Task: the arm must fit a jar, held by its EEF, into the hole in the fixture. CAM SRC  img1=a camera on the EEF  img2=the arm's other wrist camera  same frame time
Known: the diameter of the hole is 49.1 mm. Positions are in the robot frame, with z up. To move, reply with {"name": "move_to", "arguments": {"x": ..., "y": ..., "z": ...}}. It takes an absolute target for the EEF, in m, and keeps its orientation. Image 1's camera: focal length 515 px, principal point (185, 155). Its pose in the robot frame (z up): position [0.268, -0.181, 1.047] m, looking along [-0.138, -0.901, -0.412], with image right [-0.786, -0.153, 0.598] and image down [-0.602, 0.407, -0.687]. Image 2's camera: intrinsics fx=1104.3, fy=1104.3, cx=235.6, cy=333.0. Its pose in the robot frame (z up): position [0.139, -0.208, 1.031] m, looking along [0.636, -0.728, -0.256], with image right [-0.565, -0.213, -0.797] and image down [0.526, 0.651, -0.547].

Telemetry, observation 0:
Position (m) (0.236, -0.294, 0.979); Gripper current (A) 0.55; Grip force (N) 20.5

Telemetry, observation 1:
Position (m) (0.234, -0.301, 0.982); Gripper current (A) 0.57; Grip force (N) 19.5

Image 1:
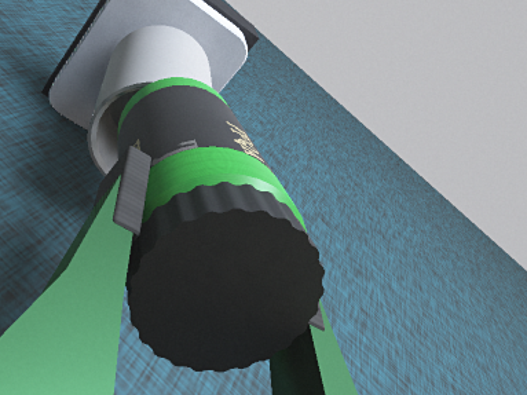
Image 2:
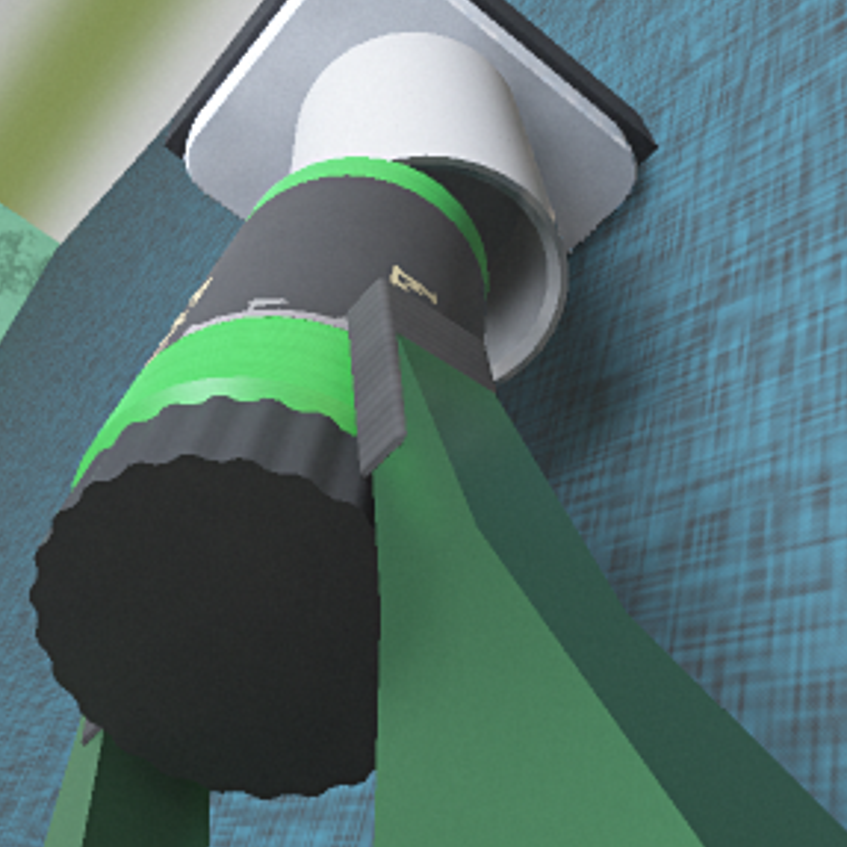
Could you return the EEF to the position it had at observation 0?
{"name": "move_to", "arguments": {"x": 0.236, "y": -0.294, "z": 0.979}}
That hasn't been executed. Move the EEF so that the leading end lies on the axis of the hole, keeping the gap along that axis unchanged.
{"name": "move_to", "arguments": {"x": 0.234, "y": -0.301, "z": 0.966}}
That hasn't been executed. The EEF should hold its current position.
{"name": "move_to", "arguments": {"x": 0.234, "y": -0.301, "z": 0.982}}
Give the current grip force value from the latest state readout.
19.5 N
